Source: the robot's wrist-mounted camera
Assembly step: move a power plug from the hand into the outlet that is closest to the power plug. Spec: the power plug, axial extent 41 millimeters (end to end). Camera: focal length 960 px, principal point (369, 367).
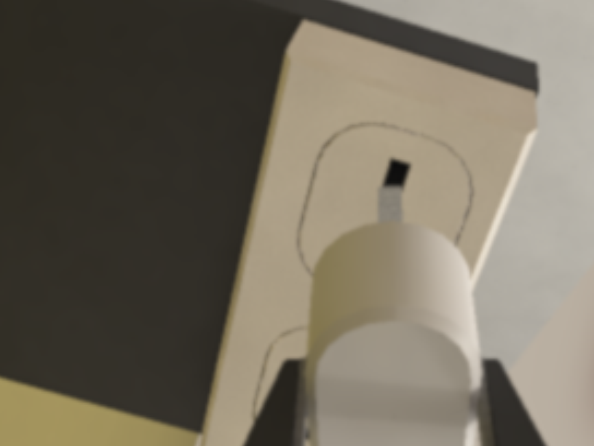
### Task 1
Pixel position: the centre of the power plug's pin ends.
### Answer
(388, 253)
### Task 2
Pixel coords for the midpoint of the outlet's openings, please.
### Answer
(382, 220)
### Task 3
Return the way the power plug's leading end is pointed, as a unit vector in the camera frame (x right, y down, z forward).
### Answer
[0.00, -0.68, 0.74]
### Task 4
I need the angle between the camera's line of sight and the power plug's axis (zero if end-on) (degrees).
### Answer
36 degrees
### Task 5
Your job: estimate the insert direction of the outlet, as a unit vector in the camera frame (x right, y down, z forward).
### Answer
[0.11, -0.59, 0.80]
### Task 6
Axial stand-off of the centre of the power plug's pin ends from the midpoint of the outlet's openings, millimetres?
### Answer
34.2 mm
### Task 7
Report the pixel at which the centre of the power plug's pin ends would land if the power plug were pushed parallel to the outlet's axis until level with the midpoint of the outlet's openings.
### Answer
(404, 172)
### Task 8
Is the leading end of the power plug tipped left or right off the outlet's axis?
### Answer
Left
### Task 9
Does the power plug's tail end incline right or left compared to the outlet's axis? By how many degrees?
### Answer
Right, 7 degrees
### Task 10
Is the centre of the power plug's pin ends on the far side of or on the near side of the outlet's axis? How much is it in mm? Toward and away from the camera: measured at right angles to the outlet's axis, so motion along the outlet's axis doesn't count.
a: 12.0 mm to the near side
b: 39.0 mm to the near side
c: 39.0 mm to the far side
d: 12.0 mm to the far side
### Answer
a
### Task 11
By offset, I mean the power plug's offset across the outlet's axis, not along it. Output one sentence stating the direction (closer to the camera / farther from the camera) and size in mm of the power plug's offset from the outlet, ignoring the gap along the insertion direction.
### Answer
The power plug is 12.0 mm closer to the camera.
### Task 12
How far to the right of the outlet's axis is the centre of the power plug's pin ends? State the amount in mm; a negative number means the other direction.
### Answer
2.5
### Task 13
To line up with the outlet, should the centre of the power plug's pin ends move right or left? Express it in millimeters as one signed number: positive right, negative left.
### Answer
-2.5
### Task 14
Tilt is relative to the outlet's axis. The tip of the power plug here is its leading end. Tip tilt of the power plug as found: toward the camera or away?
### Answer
As found, the tip is tilted 5° toward the camera.
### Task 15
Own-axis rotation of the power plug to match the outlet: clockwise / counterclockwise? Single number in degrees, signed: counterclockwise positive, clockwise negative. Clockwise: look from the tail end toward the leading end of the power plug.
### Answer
-15
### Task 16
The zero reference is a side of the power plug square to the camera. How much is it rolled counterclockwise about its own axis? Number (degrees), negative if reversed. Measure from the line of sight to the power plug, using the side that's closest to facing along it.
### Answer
-2
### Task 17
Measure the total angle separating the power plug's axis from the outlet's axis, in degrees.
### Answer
9 degrees
